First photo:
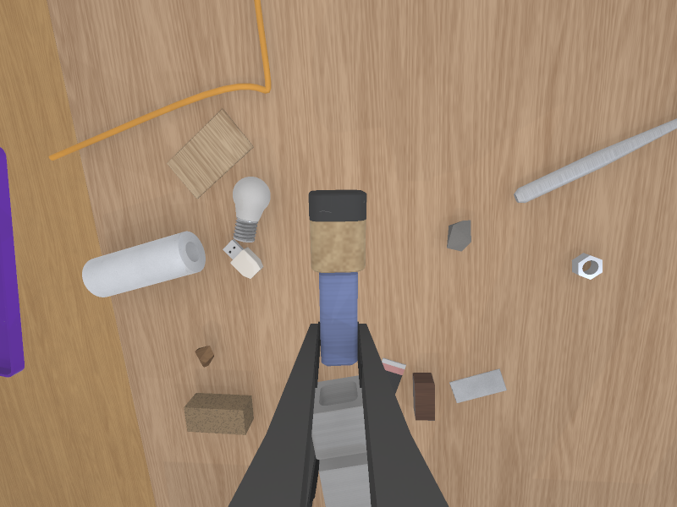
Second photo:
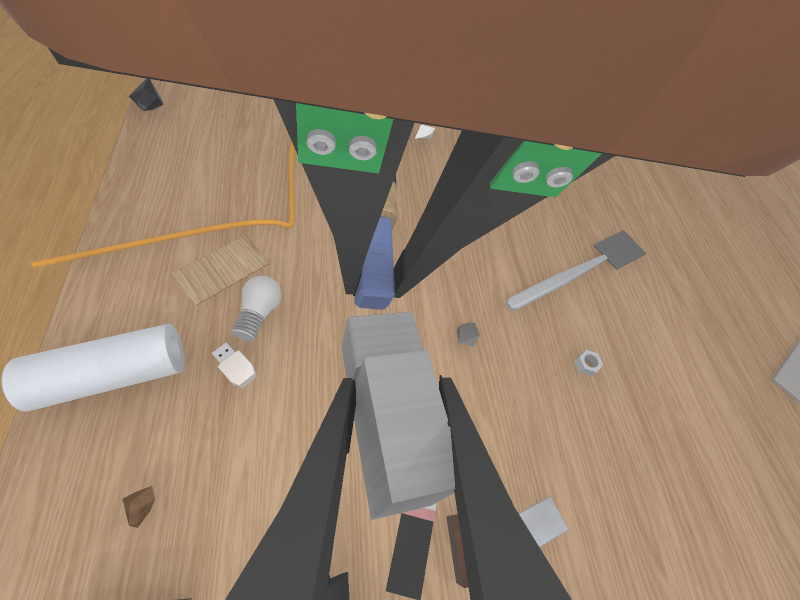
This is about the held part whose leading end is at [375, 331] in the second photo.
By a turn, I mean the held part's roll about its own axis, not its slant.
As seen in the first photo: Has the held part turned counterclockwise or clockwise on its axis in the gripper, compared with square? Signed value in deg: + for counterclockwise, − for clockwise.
12

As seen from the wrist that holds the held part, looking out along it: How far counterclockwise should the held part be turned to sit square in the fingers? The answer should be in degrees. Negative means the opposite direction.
12

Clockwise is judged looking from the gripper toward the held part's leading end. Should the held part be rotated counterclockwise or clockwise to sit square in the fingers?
Counterclockwise
